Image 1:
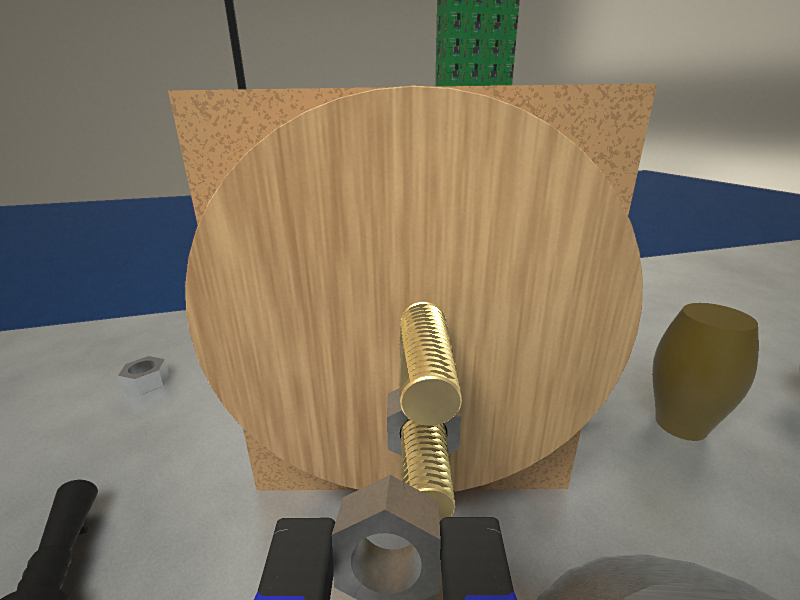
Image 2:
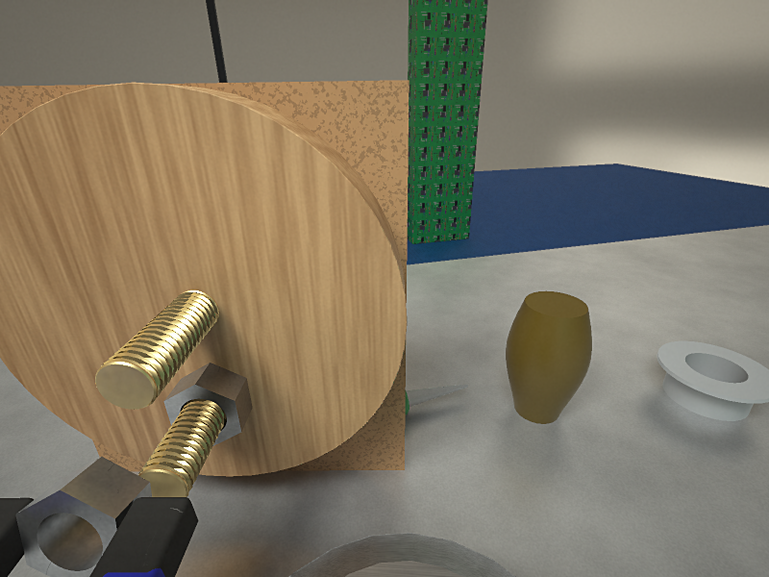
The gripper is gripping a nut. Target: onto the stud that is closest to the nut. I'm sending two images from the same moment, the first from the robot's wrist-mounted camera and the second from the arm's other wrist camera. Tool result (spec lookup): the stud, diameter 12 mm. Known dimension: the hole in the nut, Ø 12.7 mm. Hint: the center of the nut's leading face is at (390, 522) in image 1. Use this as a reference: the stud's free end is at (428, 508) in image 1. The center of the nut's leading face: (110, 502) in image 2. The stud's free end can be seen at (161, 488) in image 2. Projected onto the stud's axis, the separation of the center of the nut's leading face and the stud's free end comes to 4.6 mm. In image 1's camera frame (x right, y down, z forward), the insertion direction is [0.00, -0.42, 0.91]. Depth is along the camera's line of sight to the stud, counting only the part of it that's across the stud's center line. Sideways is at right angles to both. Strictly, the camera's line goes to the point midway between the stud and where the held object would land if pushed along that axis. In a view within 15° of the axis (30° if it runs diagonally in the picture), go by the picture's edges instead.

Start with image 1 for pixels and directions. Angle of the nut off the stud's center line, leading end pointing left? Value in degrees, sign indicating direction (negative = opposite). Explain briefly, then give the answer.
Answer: Leading end at (390, 522)
10 mm back along its center line: (386, 563)
If it were straight, that would be at (389, 572)
The difference has a component of 2.8 px left
At about 5.55 px/mm, that's 2.8 / 5.55 = 0.5 mm
Its rear end leans asin(0.5 / 10) = 3° that way, so its leading end points right
=> -3
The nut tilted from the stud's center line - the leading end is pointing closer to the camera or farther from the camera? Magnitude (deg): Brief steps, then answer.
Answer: If it were straight, the nut would be seen about 53° from end-on
It's seen about 40° from end-on
Its rear end leans 53 - 40 = 13° closer to the camera, so its leading end points farther from the camera
=> Farther, 13°
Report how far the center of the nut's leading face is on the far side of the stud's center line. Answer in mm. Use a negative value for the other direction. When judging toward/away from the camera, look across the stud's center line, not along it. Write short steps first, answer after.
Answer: Image 1: leading end at (390, 522), stud at (428, 508)
Image 2: leading end at (110, 502), stud at (161, 488)
Let g be the gap along the axis, d the offset away from image 1's camera, and s the offset to the right in image 1
s ≈ -8.0 mm
In image 1 it looks 2.2 mm out along the axis: 0.78 g + 0.62 d + 0.03 s = 2.2
In image 2 it looks -7.6 mm across the axis (right is positive): 0.56 d + 0.83 s = -7.6
Solving: g = 4.5 mm, d = -1.7 mm
=> -1.7
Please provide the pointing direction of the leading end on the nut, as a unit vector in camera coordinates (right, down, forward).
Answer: [0.06, -0.20, 0.98]
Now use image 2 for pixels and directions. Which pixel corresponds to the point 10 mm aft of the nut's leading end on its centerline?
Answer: (70, 541)
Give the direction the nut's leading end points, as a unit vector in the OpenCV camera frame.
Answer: [0.06, -0.20, 0.98]
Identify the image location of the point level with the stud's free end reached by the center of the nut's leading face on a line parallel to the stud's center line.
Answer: (123, 483)
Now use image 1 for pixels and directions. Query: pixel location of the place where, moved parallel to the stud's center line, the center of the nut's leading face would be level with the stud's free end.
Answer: (391, 503)
